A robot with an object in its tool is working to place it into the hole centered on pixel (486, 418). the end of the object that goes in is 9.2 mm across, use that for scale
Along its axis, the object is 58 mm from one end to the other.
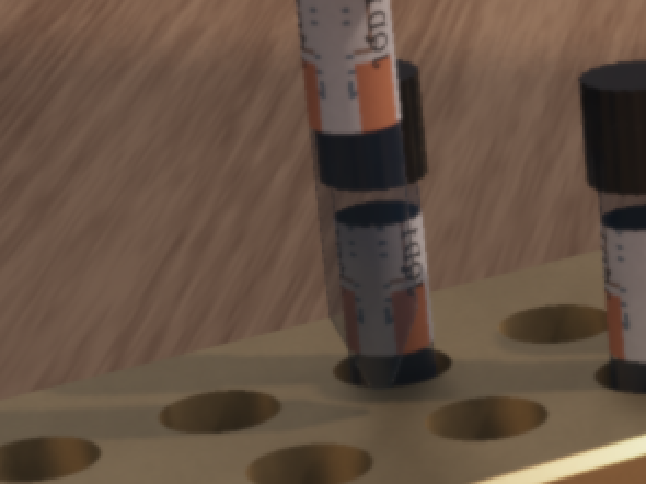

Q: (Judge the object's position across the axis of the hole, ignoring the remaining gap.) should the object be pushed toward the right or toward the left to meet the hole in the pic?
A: toward the right
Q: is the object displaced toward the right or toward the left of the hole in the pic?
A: toward the left
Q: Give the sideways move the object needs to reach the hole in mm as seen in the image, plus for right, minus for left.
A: +10.5 mm
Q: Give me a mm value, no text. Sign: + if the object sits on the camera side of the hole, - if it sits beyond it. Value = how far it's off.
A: -4.8
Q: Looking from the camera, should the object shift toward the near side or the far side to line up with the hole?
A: Near side
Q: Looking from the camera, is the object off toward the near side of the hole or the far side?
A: Far side
